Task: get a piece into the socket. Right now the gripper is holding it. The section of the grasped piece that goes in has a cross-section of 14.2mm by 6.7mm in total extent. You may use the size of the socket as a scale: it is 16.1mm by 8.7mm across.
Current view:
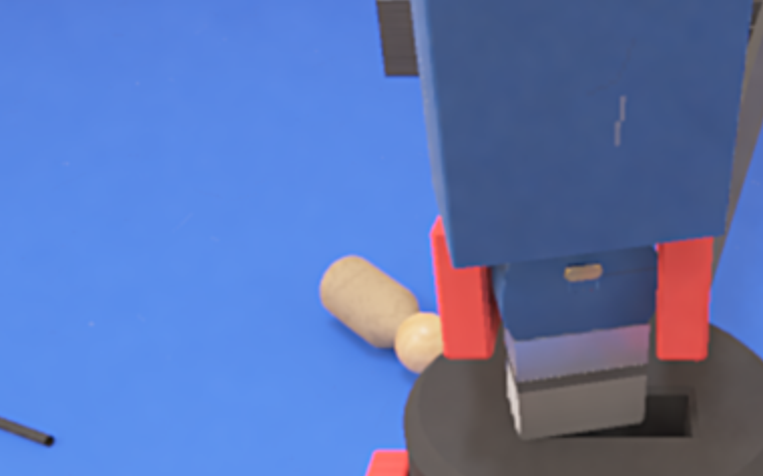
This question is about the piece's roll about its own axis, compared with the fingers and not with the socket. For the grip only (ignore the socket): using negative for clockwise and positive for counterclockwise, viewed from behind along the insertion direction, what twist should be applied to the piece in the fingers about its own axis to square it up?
-15°

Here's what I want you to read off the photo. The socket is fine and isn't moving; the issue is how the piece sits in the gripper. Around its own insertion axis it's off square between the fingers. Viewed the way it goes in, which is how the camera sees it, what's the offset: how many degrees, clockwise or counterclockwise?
15 degrees counterclockwise

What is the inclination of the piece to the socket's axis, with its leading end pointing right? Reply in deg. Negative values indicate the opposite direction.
-1

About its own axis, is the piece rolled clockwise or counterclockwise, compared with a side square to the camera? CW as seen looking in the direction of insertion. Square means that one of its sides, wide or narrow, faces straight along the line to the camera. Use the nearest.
counterclockwise

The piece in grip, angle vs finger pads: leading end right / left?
left

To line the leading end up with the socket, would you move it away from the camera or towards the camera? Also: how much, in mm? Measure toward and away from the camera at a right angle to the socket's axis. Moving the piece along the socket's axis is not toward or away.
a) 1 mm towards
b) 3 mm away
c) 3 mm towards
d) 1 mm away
d

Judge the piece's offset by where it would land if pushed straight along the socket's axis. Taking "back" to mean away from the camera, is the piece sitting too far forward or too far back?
too far forward

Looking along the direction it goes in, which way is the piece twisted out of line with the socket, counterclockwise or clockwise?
It's twisted 13° counterclockwise out of line.

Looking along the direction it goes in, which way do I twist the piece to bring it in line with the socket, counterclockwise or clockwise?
Twist it 13° clockwise.

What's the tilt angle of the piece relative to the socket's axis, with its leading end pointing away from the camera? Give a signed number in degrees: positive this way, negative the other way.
+7

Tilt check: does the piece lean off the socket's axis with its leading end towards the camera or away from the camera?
away
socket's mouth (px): (620, 410)
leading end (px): (575, 412)
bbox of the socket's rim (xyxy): [549, 389, 693, 433]
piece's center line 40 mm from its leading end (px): (574, 70)
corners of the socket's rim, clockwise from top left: (551, 389), (688, 389), (693, 433), (549, 433)
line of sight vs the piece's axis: 47°
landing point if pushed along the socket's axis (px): (576, 416)
